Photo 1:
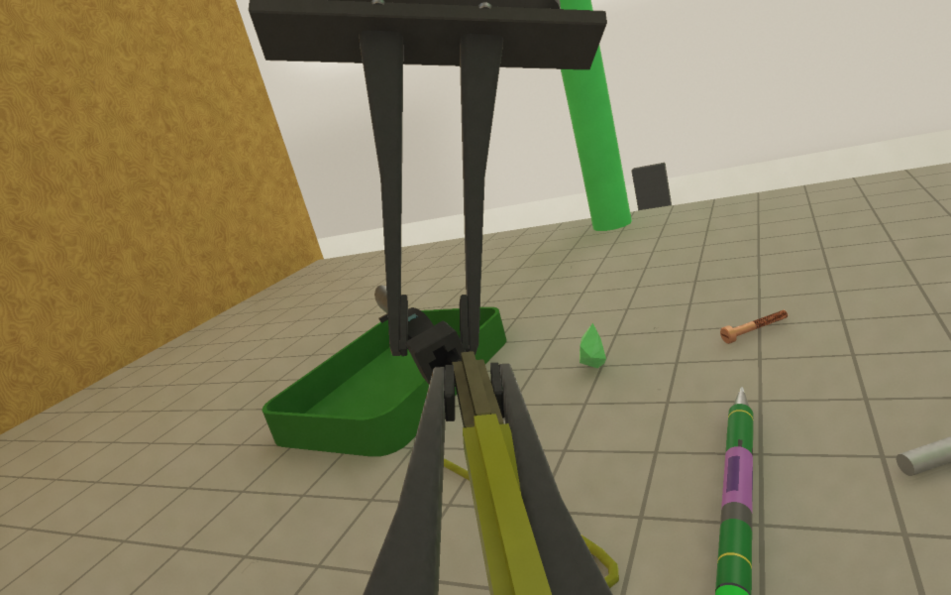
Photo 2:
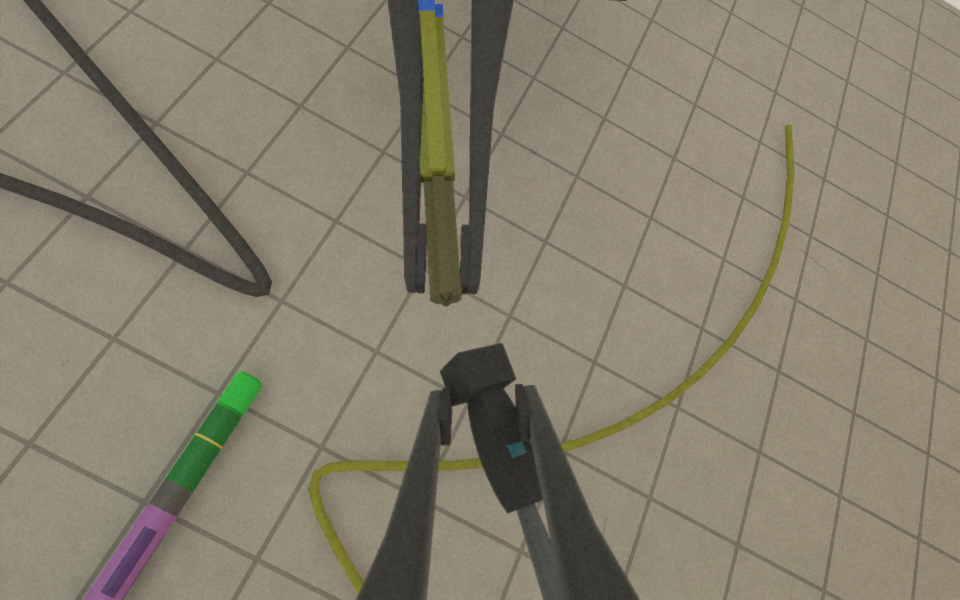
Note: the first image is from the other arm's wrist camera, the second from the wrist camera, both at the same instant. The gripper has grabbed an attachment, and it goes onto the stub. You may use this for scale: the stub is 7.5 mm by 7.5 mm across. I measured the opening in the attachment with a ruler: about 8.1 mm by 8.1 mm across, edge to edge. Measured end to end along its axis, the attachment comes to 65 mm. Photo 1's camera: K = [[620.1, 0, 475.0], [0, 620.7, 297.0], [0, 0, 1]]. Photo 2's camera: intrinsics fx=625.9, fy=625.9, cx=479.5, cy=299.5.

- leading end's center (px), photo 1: (444, 360)
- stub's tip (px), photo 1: (467, 364)
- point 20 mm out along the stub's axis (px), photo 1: (460, 335)
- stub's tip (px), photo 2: (446, 303)
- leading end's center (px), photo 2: (470, 356)
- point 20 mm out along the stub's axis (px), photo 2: (451, 386)
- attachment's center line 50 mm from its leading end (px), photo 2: (550, 575)
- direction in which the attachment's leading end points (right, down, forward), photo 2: [-0.34, -0.89, 0.31]
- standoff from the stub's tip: 12.3 mm
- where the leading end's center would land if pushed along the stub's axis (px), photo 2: (466, 307)
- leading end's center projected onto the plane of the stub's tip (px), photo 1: (447, 380)
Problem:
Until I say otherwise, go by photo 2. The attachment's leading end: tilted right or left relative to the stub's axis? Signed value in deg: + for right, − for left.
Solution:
-15
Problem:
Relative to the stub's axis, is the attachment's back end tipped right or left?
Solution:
right
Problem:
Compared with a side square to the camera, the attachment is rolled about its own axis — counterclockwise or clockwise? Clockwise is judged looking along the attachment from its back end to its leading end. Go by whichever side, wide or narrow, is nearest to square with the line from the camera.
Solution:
clockwise
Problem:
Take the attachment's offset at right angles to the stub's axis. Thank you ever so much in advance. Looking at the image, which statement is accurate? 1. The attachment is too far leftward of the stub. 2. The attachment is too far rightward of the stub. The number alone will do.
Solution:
2
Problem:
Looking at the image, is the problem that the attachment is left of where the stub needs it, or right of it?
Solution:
It's right of it.
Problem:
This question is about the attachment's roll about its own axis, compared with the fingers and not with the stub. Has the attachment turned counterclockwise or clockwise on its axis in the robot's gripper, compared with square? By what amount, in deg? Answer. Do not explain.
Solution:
clockwise, 25°
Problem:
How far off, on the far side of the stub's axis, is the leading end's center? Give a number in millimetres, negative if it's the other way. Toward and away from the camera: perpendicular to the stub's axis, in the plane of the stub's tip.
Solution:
4.0
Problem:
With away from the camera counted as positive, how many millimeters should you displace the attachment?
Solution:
-4.0 mm
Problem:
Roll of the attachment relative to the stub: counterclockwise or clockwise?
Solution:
clockwise
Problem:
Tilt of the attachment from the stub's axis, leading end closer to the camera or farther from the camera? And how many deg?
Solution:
closer, 1°
